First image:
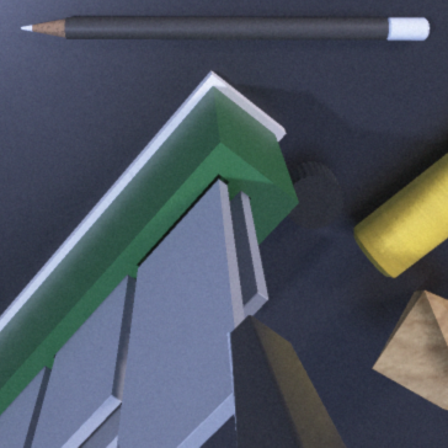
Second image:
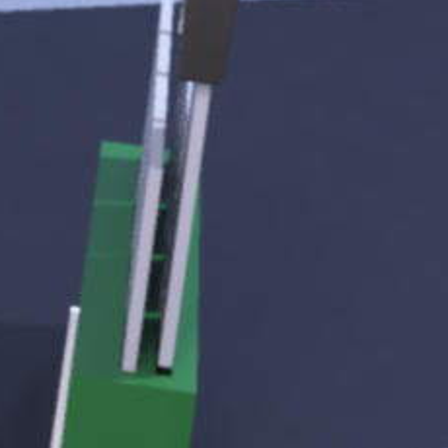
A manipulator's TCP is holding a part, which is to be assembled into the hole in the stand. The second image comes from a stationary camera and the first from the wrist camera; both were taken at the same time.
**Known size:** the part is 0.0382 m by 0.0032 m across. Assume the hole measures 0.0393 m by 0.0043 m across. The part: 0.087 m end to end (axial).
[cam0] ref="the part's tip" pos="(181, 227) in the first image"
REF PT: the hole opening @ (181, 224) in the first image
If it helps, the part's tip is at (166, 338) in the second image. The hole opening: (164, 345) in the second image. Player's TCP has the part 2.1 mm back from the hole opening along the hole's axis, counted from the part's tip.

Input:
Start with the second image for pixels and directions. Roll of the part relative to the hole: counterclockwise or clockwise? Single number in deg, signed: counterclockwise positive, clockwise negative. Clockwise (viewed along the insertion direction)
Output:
0
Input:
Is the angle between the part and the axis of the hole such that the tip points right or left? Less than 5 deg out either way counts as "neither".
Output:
neither
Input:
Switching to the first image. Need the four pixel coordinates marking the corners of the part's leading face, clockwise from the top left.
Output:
(218, 179), (227, 185), (146, 273), (137, 268)
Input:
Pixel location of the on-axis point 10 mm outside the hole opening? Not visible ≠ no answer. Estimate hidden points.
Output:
(181, 240)
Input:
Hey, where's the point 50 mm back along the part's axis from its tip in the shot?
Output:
(180, 331)
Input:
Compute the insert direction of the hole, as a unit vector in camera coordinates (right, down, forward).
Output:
[0.00, -0.31, 0.95]
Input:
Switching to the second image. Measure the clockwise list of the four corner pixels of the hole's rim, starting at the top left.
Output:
(157, 316), (174, 318), (172, 377), (154, 374)
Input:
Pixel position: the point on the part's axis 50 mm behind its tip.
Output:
(192, 149)
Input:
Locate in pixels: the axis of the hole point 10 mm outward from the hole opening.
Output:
(170, 308)
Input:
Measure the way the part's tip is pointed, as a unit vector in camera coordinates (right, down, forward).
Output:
[-0.09, 0.96, 0.27]
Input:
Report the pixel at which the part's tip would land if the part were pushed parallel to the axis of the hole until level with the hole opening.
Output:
(165, 345)
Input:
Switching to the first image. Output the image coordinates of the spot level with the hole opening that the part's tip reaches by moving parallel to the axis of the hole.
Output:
(181, 224)
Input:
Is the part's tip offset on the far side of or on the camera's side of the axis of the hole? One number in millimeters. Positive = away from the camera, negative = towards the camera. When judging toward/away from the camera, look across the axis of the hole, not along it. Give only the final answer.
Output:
0.0
